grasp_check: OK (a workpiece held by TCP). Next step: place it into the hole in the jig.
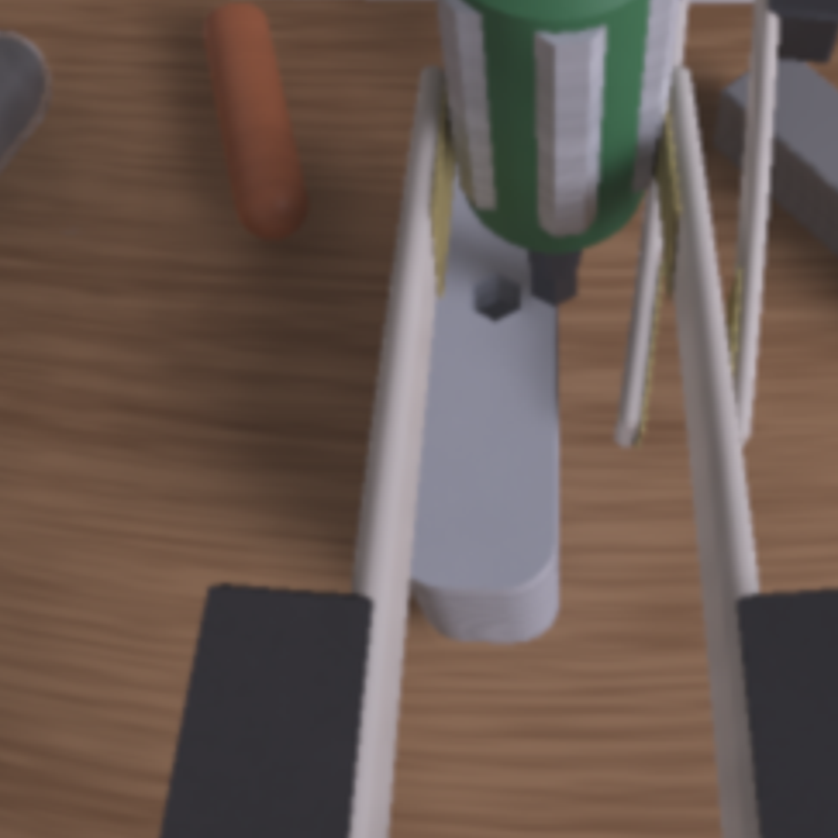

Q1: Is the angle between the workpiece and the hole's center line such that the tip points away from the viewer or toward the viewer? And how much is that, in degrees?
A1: 2 degrees away
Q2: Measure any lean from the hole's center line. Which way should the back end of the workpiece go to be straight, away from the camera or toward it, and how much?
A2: Away from the camera, 2 degrees.
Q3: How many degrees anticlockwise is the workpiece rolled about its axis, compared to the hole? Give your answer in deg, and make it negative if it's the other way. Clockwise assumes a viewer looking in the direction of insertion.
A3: 0
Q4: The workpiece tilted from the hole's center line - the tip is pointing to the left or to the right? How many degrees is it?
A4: 1 degree left
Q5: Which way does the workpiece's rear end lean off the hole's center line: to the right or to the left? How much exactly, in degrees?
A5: 1 degree right
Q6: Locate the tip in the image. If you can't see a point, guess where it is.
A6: (554, 285)
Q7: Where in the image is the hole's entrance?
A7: (495, 297)
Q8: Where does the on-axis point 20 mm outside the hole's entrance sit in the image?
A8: (487, 231)
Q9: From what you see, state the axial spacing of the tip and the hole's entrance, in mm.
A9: 2.8
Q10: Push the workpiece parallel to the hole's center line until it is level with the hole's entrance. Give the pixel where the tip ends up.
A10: (554, 294)
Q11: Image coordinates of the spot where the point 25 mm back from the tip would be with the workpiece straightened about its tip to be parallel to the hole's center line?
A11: (551, 199)
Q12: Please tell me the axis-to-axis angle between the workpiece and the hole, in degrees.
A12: 3
